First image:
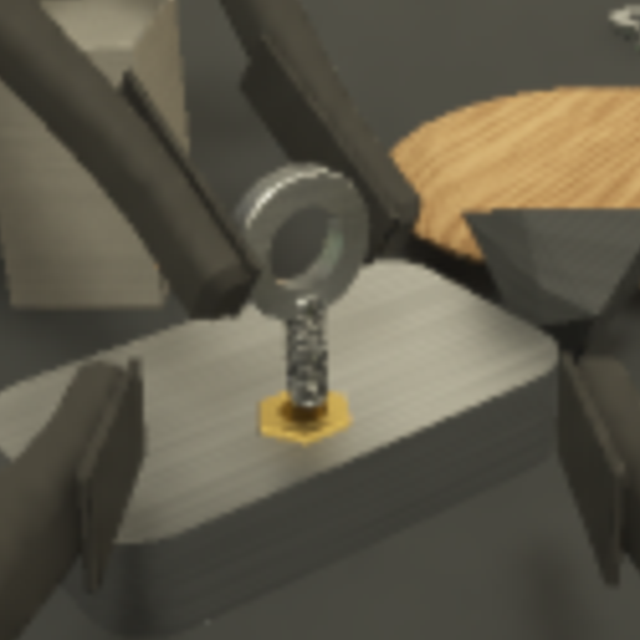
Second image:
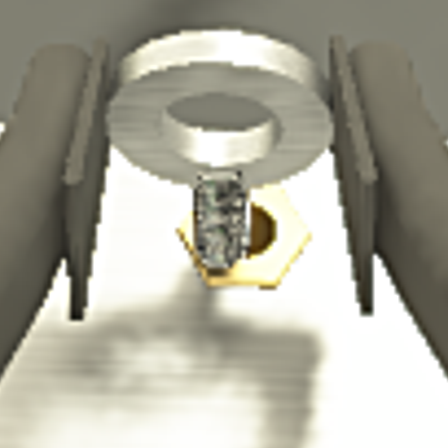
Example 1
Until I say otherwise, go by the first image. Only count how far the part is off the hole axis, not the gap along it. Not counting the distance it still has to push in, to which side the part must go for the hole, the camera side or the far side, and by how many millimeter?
To the camera side, 3 mm.

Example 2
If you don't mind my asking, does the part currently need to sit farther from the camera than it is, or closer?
closer

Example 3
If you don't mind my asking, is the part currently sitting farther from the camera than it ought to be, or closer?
farther

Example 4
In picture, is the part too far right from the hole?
Yes
